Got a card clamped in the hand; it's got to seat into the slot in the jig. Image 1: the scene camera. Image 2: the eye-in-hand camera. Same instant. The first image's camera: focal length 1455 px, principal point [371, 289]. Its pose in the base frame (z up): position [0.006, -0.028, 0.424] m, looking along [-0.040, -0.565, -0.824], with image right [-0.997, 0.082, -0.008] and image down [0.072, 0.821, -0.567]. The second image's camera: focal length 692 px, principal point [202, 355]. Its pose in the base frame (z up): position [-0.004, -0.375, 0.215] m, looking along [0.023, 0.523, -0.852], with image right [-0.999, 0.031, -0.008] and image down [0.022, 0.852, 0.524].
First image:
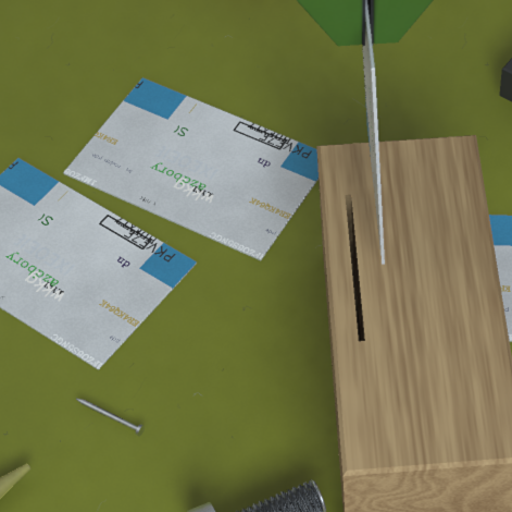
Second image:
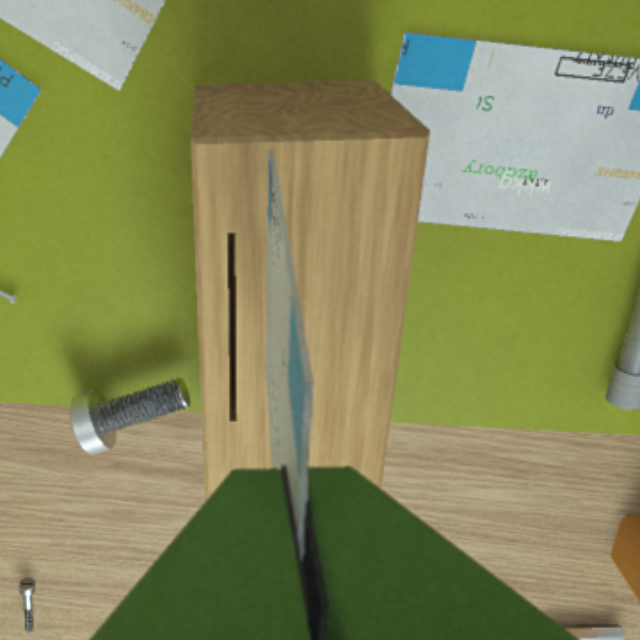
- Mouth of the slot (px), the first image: [354, 265]
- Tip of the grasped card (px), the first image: [375, 193]
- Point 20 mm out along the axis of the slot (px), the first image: [353, 225]
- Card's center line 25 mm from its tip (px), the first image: [372, 141]
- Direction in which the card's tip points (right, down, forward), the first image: [0.04, 0.56, 0.83]
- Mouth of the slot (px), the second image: [232, 334]
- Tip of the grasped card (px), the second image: [268, 268]
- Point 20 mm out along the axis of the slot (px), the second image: [235, 378]
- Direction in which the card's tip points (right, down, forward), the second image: [0.04, -0.53, 0.85]
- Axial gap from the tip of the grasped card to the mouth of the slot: 7.3 mm
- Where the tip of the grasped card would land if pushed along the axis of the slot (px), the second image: [266, 255]
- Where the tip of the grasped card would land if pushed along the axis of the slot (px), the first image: [375, 207]

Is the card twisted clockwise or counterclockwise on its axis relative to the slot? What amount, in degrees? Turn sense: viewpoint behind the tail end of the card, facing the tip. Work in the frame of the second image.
0°

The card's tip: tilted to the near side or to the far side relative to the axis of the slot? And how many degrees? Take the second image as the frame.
0°

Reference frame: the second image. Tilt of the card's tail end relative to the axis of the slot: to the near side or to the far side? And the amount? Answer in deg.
0°

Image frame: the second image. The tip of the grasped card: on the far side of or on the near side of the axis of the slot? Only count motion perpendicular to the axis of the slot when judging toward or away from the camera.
Near side

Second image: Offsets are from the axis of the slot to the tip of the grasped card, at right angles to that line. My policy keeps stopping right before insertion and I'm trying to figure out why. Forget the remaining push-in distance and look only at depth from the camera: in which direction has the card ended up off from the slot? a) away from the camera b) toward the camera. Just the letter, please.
b

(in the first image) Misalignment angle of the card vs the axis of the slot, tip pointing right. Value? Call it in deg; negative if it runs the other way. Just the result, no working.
2

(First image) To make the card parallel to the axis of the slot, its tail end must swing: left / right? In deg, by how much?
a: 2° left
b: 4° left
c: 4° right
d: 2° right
d
